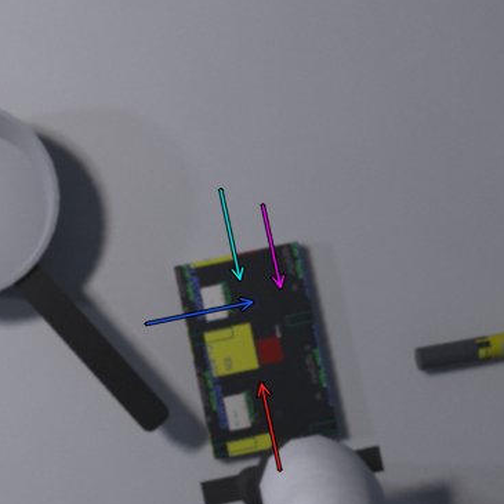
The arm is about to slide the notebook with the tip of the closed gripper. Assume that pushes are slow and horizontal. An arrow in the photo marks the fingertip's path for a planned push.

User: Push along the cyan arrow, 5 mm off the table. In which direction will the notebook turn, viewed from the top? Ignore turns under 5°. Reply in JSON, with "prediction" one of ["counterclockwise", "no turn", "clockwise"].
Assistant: {"prediction": "no turn"}
